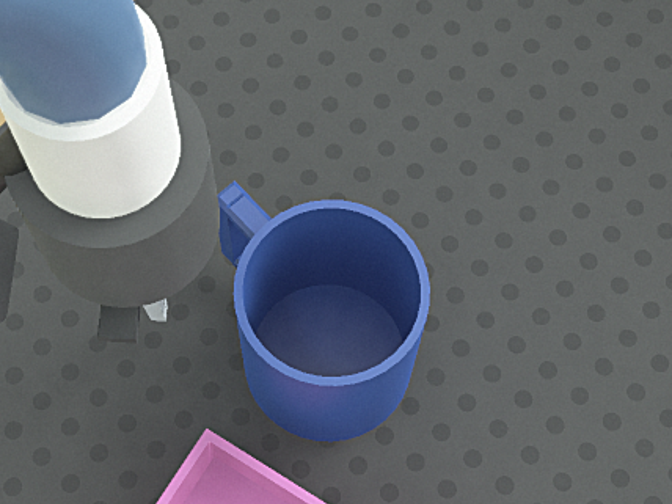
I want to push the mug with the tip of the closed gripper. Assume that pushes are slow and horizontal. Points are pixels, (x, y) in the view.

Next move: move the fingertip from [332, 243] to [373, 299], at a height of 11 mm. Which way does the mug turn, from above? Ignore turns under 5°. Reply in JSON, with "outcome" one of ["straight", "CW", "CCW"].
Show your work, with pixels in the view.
In the view, it goes mostly down.
The center of mass is at [319, 321]. Projected to the push's height, it's at [319, 342].
The push's line passes right of the center of mass.
Pushing down, right of the center of mass, turns it clockwise.
Answer: {"outcome": "CW"}
